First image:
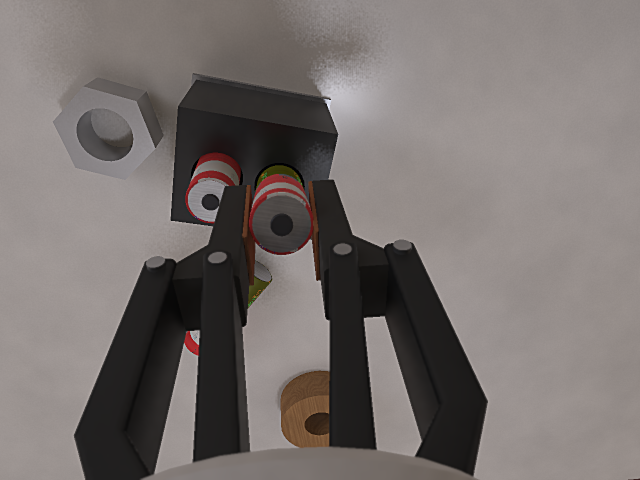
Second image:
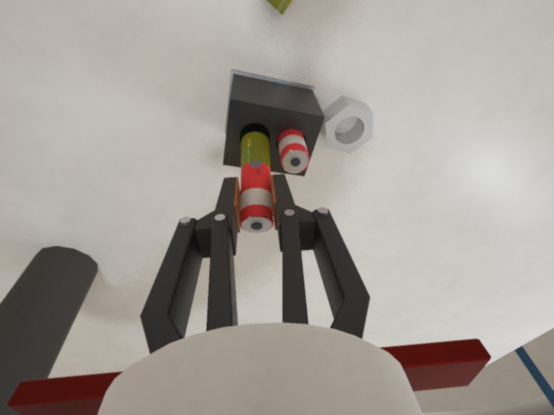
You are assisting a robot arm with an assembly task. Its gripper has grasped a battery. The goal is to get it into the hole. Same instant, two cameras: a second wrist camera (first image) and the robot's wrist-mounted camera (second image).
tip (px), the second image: (255, 142)
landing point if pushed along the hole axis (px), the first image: (279, 183)
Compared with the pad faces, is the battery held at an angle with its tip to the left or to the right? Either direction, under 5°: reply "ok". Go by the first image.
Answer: ok
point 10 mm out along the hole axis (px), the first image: (279, 196)
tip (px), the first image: (279, 187)
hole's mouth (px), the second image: (254, 137)
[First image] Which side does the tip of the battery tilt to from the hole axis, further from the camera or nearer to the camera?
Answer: further
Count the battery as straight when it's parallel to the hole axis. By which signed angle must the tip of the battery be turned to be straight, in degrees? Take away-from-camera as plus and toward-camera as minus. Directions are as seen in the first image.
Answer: -14°
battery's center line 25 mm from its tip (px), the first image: (280, 198)
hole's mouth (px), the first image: (279, 186)
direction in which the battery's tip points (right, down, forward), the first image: [-0.09, -0.26, 0.96]
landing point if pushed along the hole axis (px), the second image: (255, 139)
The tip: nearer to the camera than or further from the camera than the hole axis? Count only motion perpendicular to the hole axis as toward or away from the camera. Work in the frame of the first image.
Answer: nearer
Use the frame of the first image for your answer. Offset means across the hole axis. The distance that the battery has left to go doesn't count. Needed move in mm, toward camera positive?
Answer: -1 mm
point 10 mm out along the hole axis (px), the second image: (255, 144)
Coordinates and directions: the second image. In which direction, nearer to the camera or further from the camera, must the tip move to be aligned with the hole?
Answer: nearer
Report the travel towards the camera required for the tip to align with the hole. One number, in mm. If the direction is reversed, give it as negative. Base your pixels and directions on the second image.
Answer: 1
